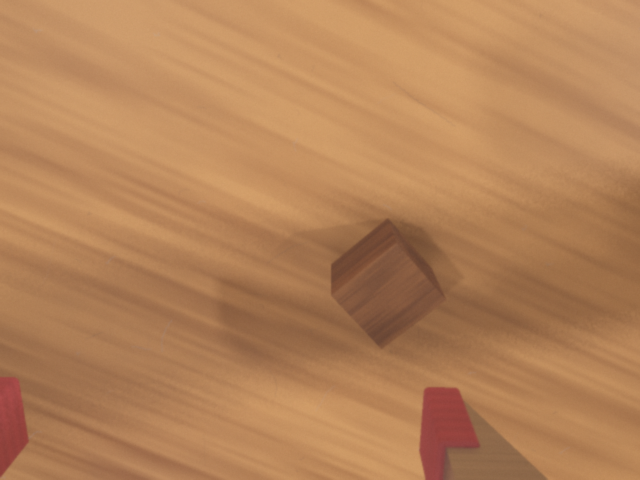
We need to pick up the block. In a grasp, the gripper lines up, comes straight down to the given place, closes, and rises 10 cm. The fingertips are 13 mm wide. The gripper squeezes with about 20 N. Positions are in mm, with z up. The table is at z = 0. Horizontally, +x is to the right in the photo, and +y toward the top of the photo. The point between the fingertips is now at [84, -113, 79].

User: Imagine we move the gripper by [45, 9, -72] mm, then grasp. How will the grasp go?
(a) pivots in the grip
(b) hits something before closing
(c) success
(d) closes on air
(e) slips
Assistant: c

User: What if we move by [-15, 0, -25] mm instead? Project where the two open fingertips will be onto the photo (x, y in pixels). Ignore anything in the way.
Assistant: [15, 349] and [342, 357]

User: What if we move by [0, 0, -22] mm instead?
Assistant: [71, 357] and [407, 365]

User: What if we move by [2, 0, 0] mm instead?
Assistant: [34, 410] and [430, 420]
